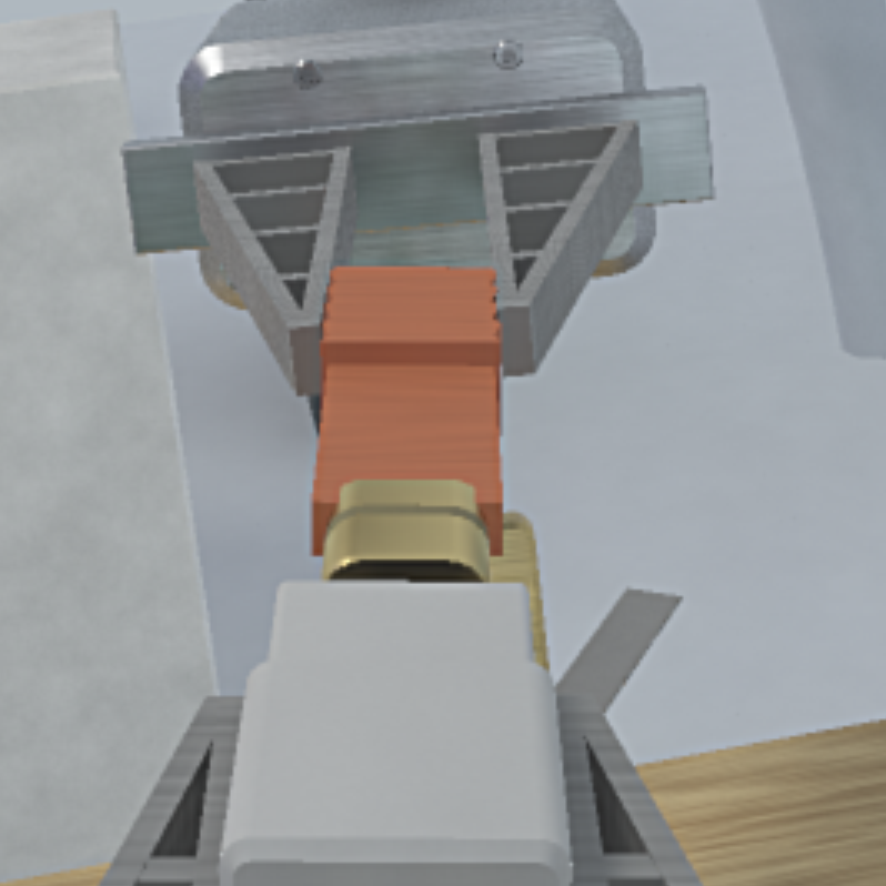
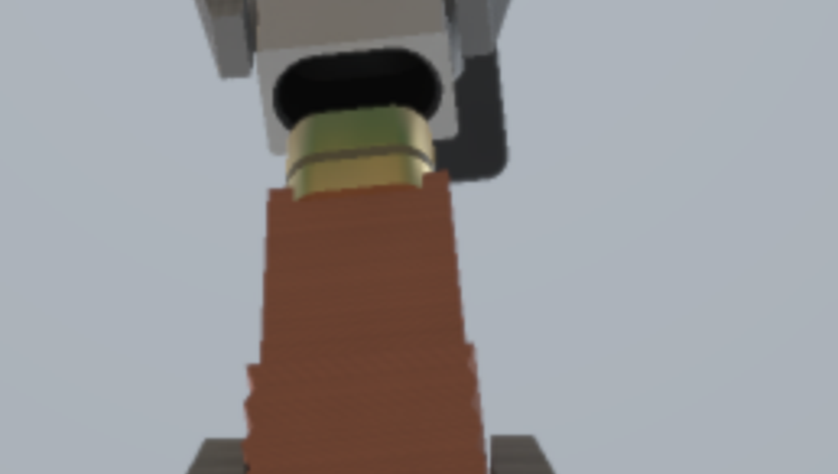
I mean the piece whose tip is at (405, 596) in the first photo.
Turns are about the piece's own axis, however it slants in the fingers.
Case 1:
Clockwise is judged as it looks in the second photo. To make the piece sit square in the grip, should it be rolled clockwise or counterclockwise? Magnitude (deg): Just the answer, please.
Clockwise, 6 degrees
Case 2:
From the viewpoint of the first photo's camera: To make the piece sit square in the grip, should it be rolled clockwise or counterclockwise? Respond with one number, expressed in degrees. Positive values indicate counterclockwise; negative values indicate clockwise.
6
